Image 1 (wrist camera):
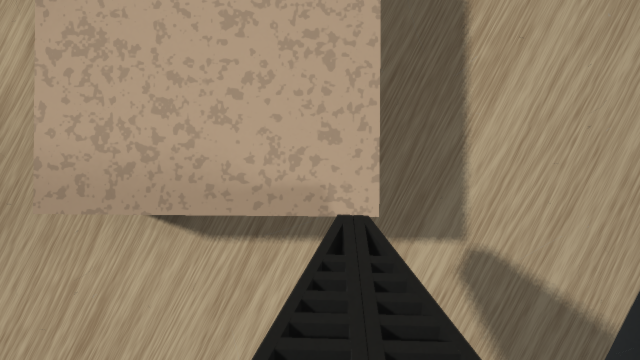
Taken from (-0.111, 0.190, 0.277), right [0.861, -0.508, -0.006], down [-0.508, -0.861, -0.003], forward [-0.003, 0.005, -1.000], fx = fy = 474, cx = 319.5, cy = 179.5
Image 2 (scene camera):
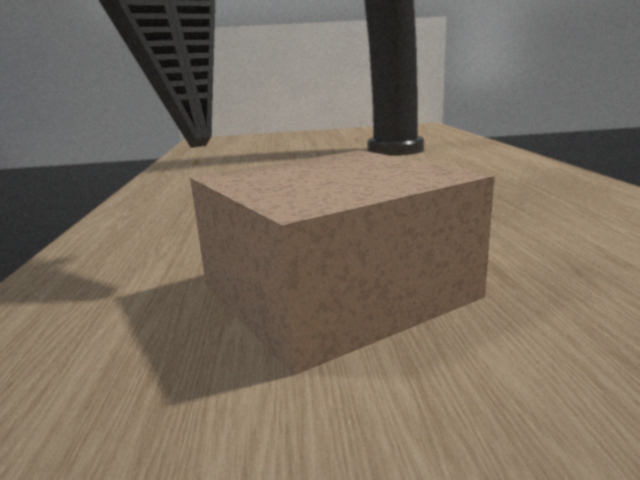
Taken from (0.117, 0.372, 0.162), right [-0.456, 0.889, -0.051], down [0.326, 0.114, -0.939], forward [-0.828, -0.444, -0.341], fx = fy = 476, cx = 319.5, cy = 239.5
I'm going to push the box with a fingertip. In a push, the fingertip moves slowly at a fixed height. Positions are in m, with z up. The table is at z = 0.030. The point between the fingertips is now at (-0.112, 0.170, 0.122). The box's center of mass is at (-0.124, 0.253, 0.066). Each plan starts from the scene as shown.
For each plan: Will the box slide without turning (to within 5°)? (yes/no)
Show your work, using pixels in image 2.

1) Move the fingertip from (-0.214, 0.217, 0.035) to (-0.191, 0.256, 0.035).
Center of mass: (334, 236)
Path: (343, 231) to (379, 247)
Looking along the push, its line passes 0.059 m left of the center of mass.
Pushing on the left turns it clockwise.
Answer: no

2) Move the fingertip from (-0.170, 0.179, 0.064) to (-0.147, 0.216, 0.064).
Center of mass: (334, 236)
Path: (271, 208) to (300, 221)
Looking along the push, its line passes 0.001 m left of the center of mass.
That leaves almost no lever to turn it.
Answer: yes

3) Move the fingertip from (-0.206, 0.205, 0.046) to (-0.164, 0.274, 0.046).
Center of mass: (334, 236)
Path: (325, 221) to (390, 249)
Looking along the push, its line passes 0.045 m left of the center of mass.
Pushing on the left turns it clockwise.
Answer: no
